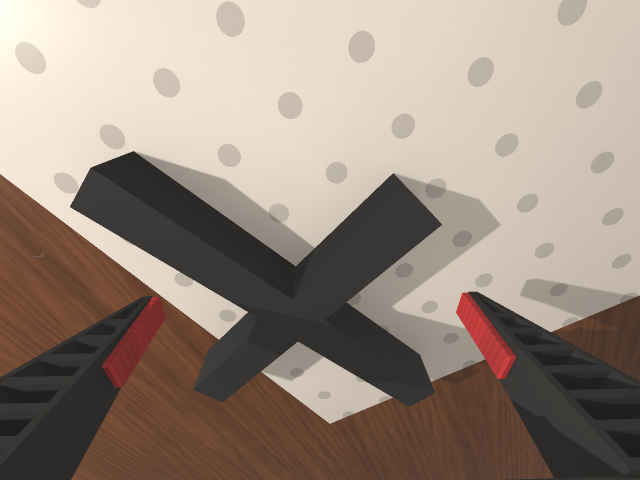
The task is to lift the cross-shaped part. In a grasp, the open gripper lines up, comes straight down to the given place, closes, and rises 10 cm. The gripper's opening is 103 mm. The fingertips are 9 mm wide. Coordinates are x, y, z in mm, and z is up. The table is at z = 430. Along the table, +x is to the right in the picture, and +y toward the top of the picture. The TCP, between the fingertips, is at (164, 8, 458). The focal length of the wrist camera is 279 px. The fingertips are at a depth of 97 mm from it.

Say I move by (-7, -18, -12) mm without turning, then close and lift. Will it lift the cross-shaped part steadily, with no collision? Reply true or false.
true
